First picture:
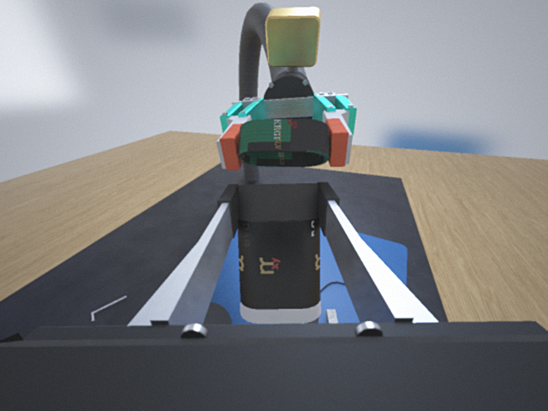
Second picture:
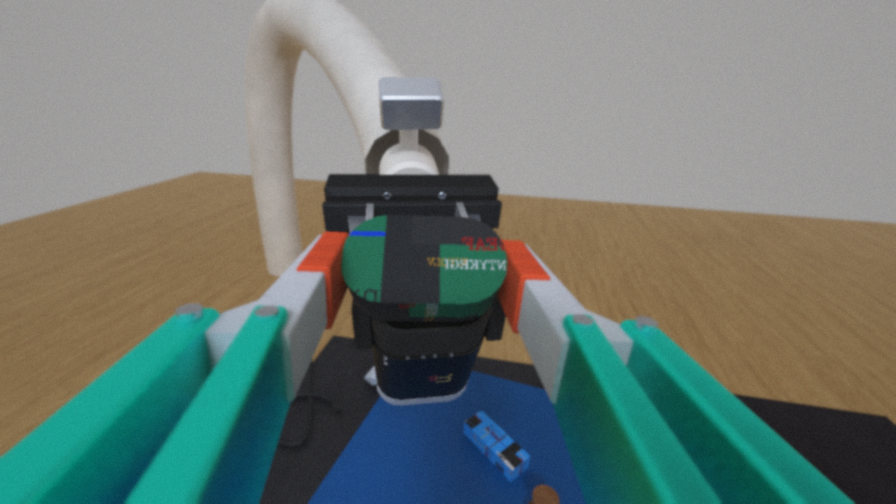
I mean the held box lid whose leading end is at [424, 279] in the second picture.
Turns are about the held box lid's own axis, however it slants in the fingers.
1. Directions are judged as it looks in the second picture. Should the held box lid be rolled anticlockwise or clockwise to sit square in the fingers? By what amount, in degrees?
0°
